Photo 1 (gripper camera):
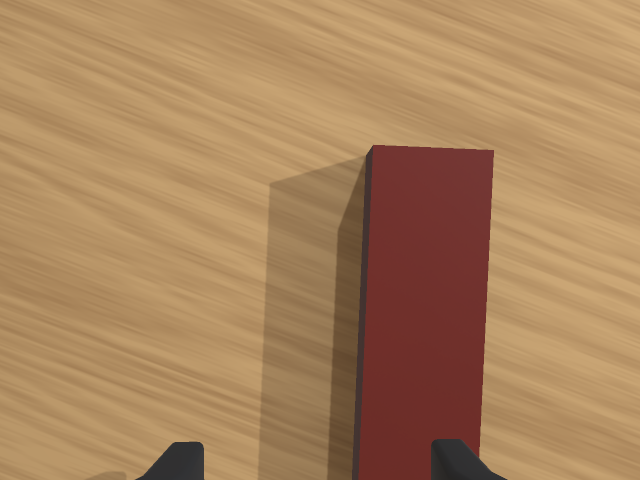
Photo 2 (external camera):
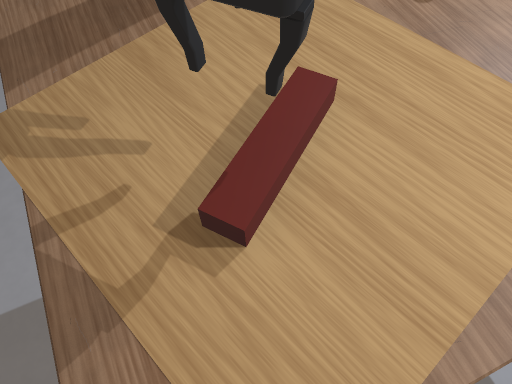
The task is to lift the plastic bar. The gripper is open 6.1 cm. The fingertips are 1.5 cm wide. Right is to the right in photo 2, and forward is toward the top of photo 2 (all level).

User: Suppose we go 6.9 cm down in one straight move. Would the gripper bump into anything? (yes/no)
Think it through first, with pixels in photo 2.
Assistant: Path of the gripper's tip: [234, 77] to [239, 132]
Height above the table: 8.4 cm to 1.6 cm
After 5.5 cm, a finger hits the plastic bar at [280, 130].
Answer: yes
